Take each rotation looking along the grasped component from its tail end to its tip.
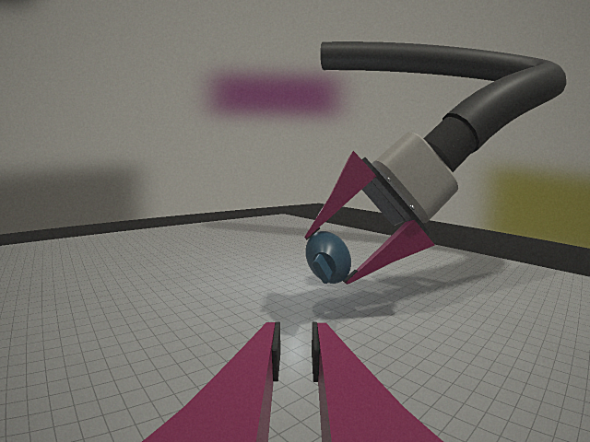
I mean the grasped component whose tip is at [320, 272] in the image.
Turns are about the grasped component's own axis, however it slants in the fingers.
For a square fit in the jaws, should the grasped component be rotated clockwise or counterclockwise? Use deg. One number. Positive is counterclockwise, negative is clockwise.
-11
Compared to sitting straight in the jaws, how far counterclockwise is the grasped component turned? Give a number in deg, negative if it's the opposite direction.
11
